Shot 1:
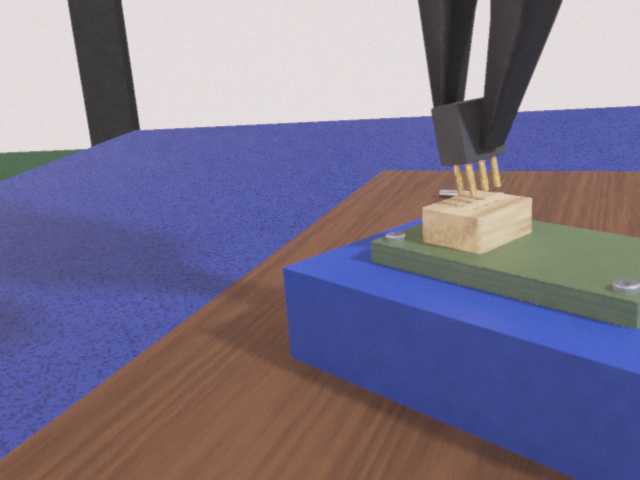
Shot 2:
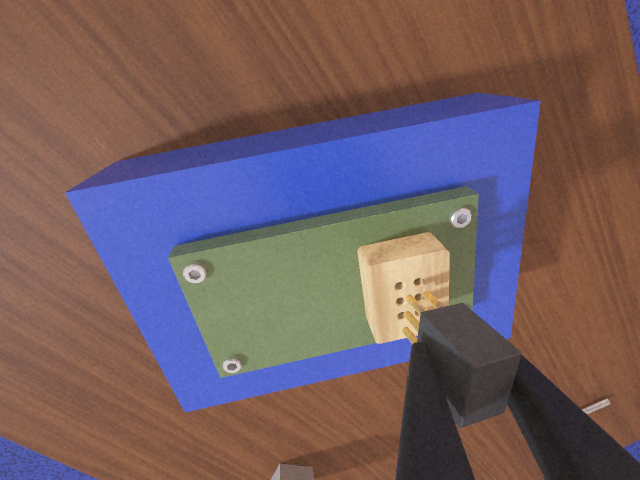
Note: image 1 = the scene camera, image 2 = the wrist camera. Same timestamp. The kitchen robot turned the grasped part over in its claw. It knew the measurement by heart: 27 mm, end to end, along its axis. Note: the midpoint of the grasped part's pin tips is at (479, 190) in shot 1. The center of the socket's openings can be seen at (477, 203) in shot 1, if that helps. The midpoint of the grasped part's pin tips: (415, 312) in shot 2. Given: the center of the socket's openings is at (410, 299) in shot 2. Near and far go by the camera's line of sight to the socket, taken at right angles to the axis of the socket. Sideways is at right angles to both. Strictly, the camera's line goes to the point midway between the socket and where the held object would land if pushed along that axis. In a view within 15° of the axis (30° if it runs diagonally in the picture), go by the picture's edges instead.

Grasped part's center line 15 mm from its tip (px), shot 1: (470, 141)
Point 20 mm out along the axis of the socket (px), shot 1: (476, 136)
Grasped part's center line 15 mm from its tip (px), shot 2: (452, 351)
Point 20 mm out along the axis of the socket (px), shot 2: (443, 355)
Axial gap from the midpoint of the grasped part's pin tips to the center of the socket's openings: 3.6 mm
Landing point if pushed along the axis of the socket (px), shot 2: (410, 303)
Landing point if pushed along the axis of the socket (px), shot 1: (479, 202)
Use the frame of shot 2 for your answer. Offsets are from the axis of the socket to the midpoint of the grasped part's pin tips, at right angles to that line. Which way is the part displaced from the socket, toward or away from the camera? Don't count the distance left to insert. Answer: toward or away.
away
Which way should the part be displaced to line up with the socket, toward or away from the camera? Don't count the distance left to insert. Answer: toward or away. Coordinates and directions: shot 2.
toward
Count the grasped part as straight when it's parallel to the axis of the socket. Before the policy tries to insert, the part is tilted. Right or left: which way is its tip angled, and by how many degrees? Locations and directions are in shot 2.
Left, 10 degrees
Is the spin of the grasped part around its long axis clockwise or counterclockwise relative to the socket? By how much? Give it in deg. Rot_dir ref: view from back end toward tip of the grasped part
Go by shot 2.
9° clockwise
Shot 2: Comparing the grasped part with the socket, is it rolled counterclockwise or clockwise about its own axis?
Clockwise
